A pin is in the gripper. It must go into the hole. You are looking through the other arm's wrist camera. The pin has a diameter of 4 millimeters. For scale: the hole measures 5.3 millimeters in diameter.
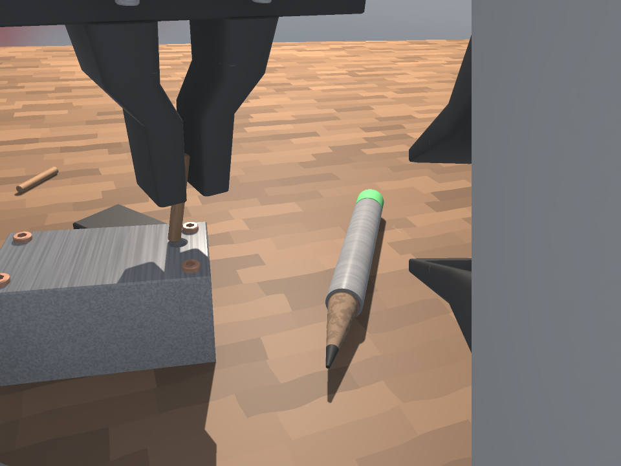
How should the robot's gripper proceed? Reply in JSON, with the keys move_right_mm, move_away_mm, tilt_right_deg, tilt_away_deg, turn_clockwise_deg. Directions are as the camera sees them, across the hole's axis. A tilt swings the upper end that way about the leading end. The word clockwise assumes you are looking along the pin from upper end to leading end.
{"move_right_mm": 1.1, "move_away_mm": -1.1, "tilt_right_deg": -10, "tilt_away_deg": -4, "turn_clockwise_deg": 0}
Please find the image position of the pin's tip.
[174, 240]
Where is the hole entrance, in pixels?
[177, 242]
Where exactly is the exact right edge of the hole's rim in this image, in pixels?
[186, 241]
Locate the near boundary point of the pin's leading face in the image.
[174, 242]
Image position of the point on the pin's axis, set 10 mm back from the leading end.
[177, 211]
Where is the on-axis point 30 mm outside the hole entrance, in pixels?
[169, 153]
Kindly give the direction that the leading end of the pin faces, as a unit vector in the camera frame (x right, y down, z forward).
[-0.20, 0.91, 0.37]
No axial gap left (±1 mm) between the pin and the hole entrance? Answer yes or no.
yes
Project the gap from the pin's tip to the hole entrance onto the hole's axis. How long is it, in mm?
0 mm
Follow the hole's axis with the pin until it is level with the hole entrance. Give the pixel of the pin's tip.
[174, 241]
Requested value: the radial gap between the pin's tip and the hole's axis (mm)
2 mm
